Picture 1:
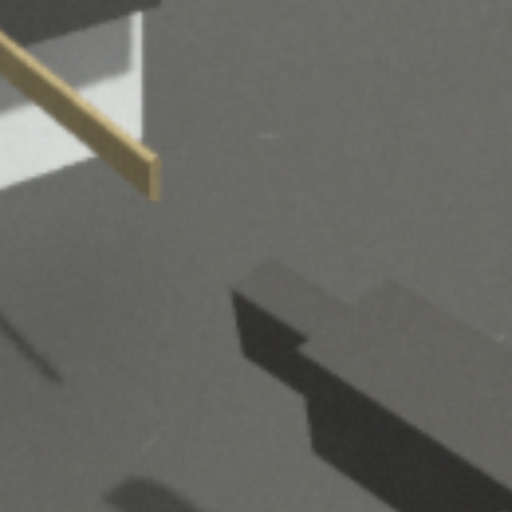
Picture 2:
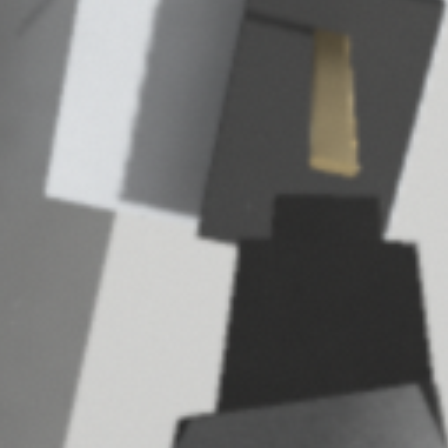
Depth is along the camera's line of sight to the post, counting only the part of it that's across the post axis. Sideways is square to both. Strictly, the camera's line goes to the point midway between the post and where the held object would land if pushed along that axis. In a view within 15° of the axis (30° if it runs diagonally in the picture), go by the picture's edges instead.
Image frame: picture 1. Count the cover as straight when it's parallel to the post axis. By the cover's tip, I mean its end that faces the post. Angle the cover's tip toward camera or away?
away
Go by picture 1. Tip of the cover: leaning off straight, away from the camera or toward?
Toward
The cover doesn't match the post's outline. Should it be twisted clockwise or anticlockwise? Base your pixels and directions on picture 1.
clockwise
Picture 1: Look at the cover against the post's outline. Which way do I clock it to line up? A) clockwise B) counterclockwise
A
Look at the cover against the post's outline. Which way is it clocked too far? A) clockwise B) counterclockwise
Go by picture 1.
B
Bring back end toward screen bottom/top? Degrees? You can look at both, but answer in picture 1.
Toward screen bottom, 5.9°
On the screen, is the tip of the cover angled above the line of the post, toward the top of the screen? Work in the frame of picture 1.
No
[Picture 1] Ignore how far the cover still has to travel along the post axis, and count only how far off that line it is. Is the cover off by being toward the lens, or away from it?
Toward the lens, 1.2 mm.
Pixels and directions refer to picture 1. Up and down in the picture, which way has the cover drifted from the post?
Down
